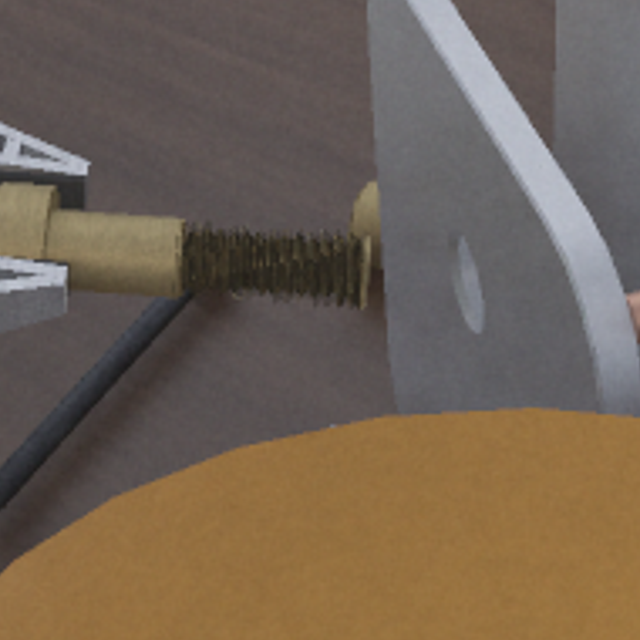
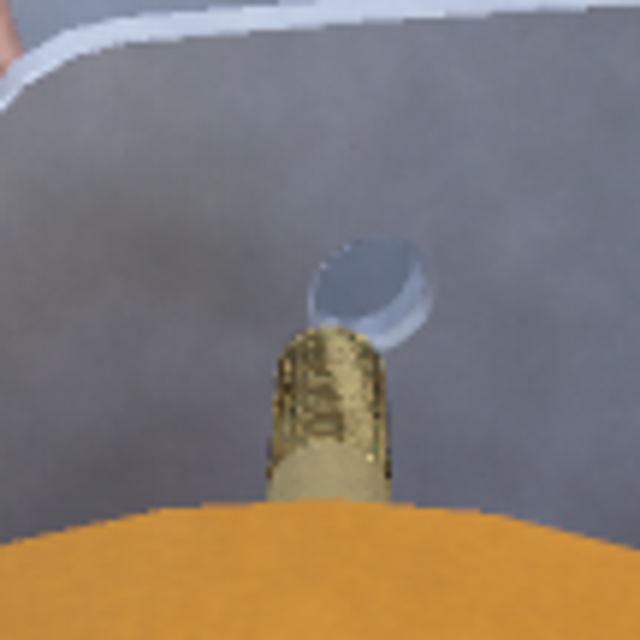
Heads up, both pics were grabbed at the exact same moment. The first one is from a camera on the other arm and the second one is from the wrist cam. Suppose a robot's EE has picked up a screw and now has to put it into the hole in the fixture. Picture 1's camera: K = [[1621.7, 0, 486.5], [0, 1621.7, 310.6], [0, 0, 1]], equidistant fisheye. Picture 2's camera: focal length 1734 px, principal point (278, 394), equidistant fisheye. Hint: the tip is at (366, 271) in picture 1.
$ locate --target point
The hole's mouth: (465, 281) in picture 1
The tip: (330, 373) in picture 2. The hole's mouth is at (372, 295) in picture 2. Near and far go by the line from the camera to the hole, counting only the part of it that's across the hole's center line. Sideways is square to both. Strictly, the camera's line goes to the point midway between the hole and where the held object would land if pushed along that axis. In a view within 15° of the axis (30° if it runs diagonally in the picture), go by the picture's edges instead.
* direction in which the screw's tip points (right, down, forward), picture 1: [0.99, 0.07, 0.15]
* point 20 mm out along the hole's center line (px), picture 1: (305, 321)
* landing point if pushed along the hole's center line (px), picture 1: (446, 251)
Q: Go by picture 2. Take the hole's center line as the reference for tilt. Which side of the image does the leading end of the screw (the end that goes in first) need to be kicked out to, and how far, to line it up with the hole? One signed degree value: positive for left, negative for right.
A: 11°
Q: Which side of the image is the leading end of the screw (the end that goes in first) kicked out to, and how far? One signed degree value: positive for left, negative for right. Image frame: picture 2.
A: -11°
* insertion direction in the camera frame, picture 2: [-0.25, -0.55, 0.80]
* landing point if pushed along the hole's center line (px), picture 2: (300, 313)
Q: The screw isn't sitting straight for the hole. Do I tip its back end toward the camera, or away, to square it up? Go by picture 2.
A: Away
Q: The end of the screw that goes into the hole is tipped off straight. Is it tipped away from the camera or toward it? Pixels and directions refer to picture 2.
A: away
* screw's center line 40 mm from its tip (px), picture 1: (41, 248)
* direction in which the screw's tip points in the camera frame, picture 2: [0.03, -0.43, 0.90]
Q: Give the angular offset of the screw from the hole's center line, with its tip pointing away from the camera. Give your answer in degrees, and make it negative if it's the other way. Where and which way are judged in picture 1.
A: -6
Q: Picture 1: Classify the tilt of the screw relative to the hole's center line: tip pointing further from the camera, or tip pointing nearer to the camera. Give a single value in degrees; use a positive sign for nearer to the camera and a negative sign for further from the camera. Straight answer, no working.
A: 6
